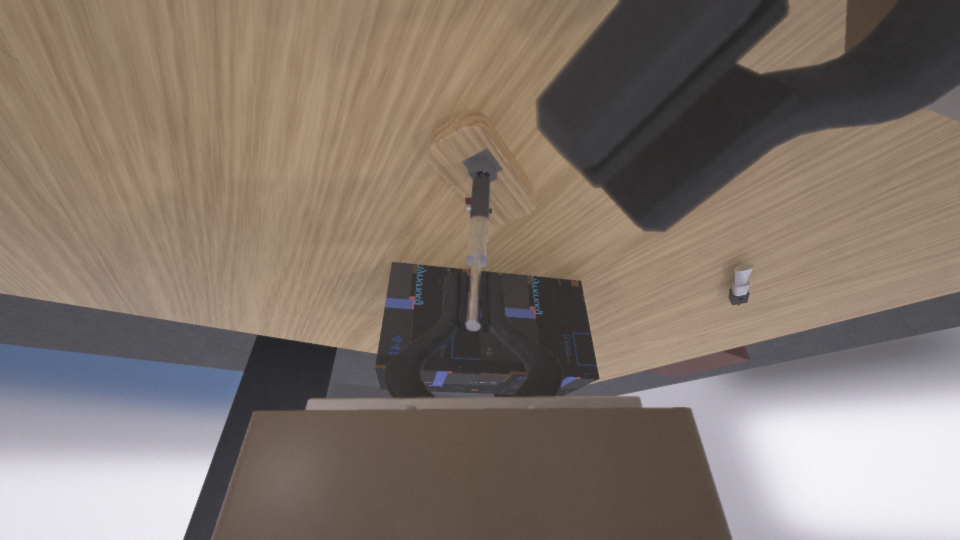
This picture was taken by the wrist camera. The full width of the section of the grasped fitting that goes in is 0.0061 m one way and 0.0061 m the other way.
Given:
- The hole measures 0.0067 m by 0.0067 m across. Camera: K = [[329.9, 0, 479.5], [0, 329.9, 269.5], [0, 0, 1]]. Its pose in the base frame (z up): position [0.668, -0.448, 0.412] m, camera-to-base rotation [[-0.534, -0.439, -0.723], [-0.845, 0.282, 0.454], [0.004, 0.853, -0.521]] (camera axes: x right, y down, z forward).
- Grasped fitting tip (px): (482, 177)
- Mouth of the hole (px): (482, 176)
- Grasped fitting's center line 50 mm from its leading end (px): (476, 274)
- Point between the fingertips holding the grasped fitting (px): (474, 277)
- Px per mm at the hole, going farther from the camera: 1.7
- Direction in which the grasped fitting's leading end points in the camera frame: [0.05, -0.88, 0.46]
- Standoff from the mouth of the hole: 0.8 mm
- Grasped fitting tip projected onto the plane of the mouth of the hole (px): (482, 176)
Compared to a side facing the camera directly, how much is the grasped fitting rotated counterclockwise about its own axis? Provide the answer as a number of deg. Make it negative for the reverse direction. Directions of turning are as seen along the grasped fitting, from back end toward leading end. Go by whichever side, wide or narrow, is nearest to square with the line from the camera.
+4
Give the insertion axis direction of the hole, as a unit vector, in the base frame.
[0.00, 0.00, -1.00]
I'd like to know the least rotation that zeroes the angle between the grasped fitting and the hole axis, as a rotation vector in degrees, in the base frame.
[5, 1, 0]
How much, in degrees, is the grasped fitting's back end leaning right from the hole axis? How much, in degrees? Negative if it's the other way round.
-3
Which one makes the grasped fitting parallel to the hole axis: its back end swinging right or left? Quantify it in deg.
Right, 3 deg
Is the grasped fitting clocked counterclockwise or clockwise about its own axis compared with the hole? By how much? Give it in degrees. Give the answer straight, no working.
Clockwise, 31 deg
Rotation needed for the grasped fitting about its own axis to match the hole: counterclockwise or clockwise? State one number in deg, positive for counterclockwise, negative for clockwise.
+31
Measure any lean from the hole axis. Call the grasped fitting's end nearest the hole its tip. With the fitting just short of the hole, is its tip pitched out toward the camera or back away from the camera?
Out toward the camera
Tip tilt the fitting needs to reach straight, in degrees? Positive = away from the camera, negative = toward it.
+4°
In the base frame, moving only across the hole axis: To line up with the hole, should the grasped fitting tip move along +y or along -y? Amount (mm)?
-y, 0.2 mm
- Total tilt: 5 deg
